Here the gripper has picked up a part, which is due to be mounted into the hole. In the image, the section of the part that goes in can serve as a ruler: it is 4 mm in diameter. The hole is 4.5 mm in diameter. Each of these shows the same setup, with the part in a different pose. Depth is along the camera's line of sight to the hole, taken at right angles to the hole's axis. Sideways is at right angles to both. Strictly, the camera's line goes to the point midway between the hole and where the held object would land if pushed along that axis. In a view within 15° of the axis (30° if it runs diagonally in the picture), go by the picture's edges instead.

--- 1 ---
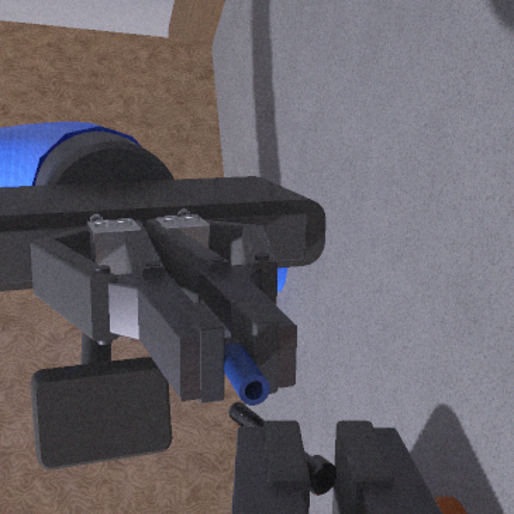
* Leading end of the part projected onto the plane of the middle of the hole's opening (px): (225, 392)
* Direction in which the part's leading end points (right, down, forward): [-0.51, -0.22, 0.83]

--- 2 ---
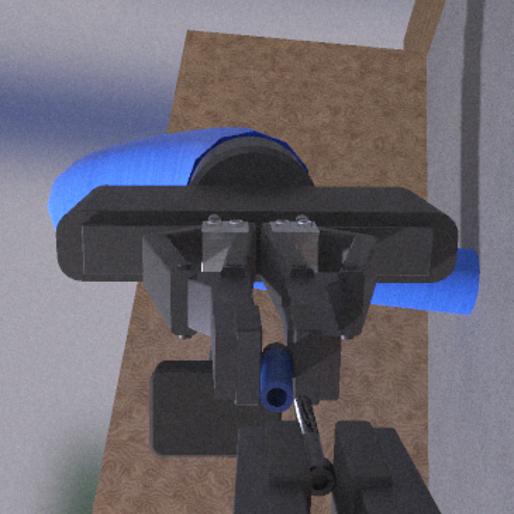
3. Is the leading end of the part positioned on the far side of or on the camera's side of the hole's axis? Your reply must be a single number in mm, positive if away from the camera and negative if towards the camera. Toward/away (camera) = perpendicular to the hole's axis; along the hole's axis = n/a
+0.7
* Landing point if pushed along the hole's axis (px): (301, 399)
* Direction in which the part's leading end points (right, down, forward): [-0.01, -0.25, 0.97]

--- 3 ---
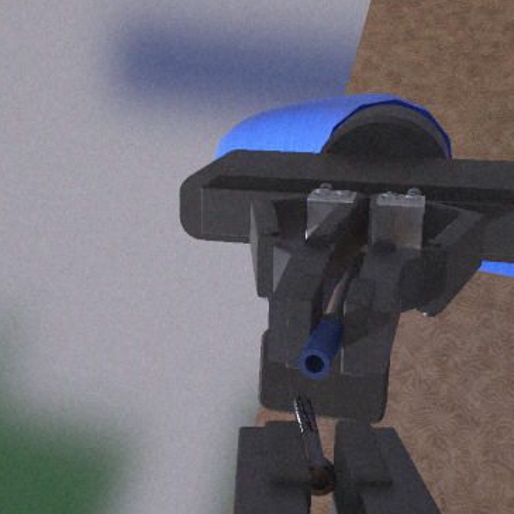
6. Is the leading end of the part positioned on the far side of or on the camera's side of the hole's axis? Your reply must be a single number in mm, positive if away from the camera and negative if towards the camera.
+2.8
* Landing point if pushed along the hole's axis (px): (314, 376)
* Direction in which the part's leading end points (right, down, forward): [-0.01, -0.25, 0.97]

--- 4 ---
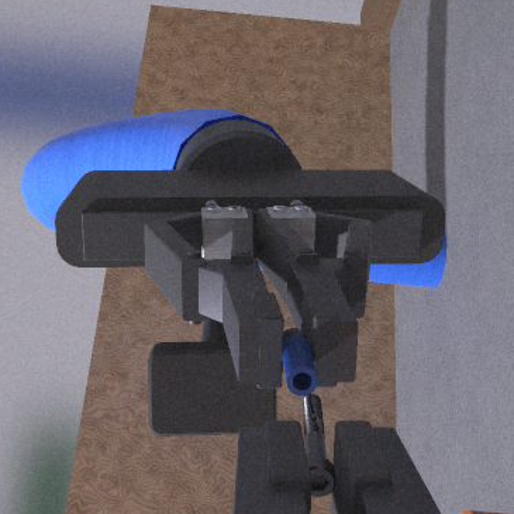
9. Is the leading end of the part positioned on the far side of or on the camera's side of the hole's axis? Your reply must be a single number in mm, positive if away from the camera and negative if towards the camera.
-0.9
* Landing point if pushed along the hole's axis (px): (306, 376)
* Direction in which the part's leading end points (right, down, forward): [0.06, -0.27, 0.96]
